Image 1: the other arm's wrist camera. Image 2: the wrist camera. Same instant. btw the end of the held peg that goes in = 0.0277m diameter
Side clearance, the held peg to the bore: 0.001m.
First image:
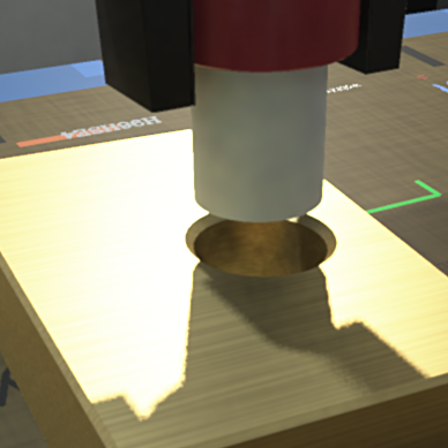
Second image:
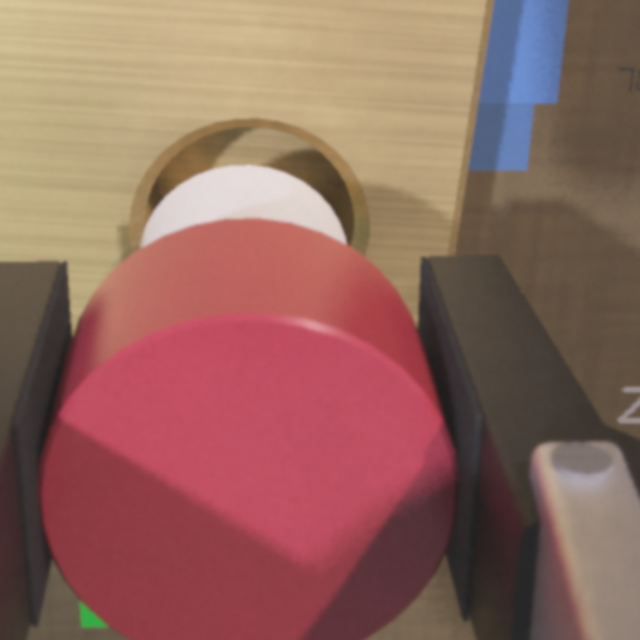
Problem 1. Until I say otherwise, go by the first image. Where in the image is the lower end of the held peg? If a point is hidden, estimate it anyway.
(258,195)
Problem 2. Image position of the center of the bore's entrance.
(260,238)
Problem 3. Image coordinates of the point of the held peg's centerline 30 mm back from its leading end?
(258,55)
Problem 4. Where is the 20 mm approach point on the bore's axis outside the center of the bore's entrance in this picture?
(263,153)
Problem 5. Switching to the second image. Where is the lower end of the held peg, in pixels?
(243,264)
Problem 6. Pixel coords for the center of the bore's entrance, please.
(249,231)
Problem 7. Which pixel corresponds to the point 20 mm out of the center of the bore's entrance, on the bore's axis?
(251,299)
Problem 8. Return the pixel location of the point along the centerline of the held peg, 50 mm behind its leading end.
(247,471)
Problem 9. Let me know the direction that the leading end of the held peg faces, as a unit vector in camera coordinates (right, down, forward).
[-0.01, -0.38, 0.92]
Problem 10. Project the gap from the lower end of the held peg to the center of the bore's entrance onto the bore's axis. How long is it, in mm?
10.6 mm
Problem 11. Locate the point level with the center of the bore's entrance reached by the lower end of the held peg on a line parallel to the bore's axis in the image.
(242,230)
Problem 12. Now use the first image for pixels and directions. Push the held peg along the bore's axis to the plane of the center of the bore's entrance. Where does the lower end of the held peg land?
(256,239)
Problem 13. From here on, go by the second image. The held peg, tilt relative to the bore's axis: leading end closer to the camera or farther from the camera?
farther
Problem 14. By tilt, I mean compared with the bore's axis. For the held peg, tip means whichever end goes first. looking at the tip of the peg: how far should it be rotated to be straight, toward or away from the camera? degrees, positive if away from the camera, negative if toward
-3°
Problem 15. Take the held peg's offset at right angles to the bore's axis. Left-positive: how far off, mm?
1.0 mm
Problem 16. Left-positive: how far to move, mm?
-1.0 mm
